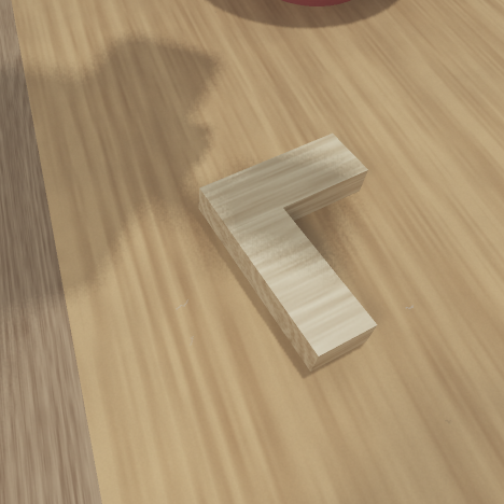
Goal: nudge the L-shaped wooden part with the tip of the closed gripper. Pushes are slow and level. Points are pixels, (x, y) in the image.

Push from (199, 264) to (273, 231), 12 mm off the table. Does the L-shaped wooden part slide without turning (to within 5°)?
Yes.
